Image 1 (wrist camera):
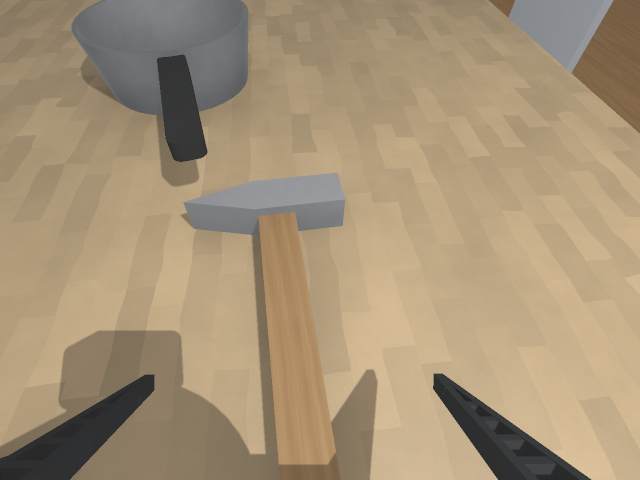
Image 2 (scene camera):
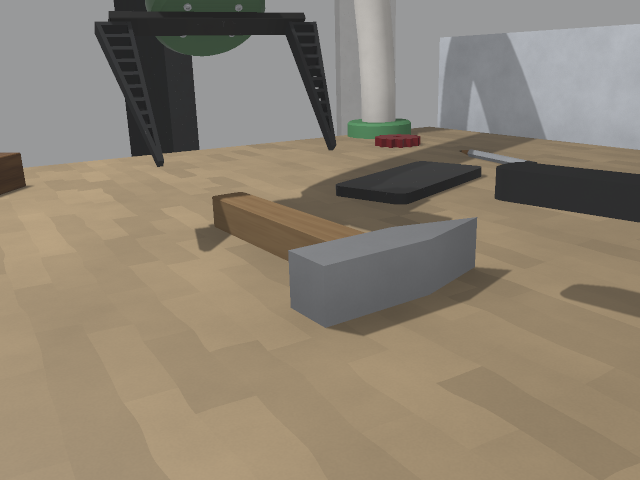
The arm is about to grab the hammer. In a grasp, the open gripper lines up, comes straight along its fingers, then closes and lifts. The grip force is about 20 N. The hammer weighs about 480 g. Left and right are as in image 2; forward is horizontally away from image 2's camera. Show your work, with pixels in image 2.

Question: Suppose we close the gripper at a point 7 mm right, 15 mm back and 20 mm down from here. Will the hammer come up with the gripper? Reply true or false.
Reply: Open fingertips: (173, 203) and (342, 182)
Their height above the table: 30 mm
Way in: clear.
Between the pads: nothing. They close 10 mm short of it.
Answer: false
